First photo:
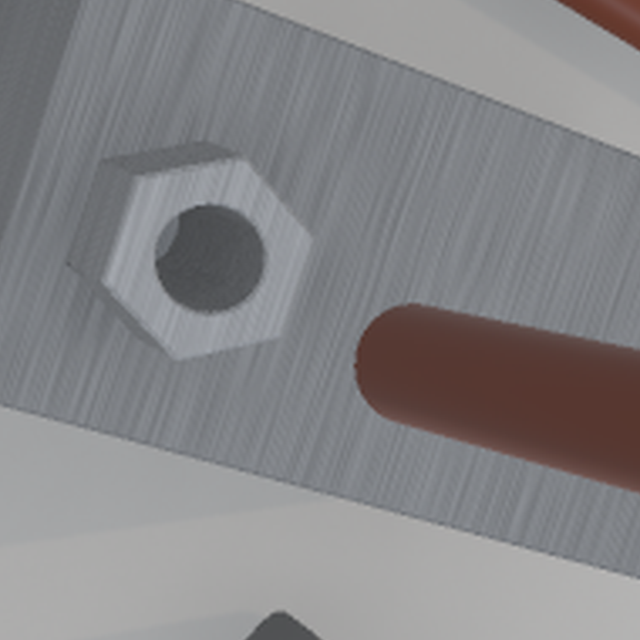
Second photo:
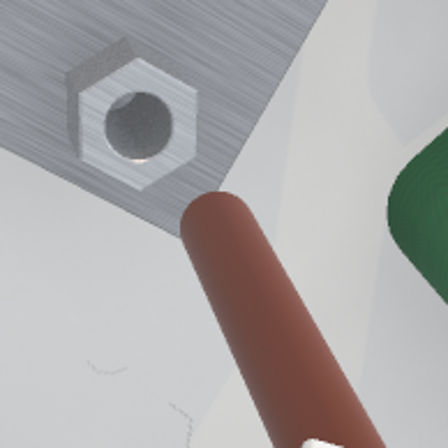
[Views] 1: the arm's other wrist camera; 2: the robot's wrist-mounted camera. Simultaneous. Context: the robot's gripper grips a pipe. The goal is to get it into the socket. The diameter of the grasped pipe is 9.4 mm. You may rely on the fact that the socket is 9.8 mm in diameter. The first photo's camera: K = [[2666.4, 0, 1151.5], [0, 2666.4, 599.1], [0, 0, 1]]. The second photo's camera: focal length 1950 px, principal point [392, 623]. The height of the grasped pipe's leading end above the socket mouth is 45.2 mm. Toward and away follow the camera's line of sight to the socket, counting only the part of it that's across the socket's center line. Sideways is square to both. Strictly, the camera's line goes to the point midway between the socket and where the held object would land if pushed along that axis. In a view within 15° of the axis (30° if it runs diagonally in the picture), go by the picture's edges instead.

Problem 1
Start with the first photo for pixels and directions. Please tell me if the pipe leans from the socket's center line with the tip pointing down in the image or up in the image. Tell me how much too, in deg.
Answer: Down, 5.2°
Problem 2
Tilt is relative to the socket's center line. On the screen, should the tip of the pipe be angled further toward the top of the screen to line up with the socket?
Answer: Yes
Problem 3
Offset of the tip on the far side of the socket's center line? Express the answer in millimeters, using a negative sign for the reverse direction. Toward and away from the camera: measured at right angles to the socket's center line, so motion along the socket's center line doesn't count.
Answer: 1.3
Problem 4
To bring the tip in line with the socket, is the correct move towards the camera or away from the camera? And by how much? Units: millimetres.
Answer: Towards, 1.3 mm
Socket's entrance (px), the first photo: [211, 259]
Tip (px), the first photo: [412, 364]
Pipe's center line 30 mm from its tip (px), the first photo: [593, 409]
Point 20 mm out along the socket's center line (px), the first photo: [288, 296]
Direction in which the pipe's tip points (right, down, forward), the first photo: [-0.63, -0.17, 0.76]
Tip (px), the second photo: [217, 228]
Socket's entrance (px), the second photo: [139, 127]
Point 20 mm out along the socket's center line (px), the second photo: [167, 170]
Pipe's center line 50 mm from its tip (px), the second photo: [289, 370]
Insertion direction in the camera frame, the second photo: [-0.30, -0.50, 0.81]
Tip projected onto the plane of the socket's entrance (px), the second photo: [147, 121]
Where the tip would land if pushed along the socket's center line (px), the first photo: [222, 270]
